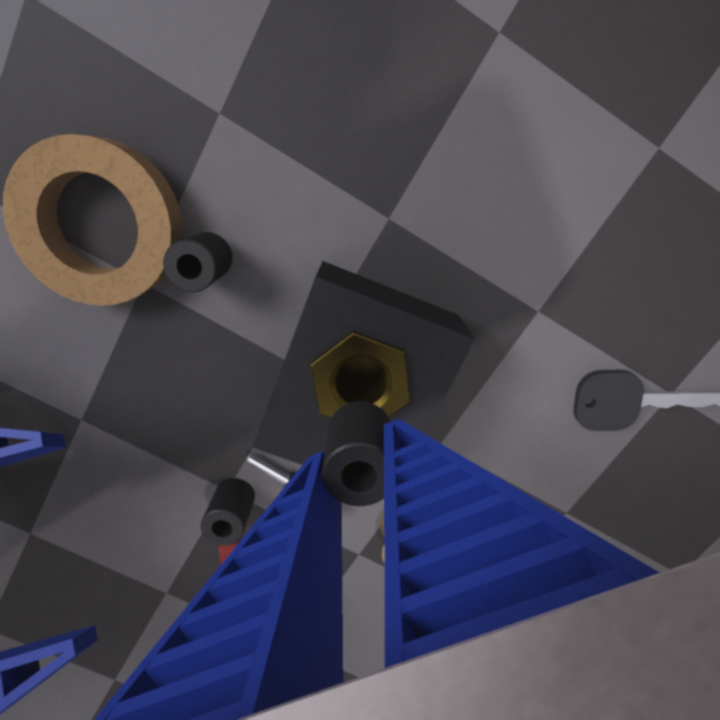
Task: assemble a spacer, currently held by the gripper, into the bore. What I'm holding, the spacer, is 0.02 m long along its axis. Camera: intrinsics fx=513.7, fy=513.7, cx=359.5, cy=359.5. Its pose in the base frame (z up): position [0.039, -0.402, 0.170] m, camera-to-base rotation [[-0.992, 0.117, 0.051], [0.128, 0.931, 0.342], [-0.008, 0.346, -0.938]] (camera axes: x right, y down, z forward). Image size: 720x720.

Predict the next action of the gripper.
It's lined up and straight, so guide it straight in.
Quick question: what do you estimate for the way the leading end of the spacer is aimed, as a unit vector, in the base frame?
[-0.01, 0.00, -1.00]
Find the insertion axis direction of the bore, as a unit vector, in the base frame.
[0.00, 0.00, -1.00]
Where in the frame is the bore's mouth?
(361, 384)
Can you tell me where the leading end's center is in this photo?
(360, 429)
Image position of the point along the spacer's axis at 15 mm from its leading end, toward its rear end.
(359, 462)
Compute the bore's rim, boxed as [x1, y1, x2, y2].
[334, 359, 387, 408]
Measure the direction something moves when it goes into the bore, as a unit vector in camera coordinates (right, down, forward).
[0.01, -0.35, 0.94]
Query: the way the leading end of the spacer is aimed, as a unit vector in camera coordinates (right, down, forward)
[0.01, -0.35, 0.94]
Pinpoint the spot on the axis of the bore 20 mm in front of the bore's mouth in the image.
(360, 414)
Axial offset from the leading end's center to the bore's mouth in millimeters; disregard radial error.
28.7 mm
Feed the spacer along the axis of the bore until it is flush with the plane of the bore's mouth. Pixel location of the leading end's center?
(361, 384)
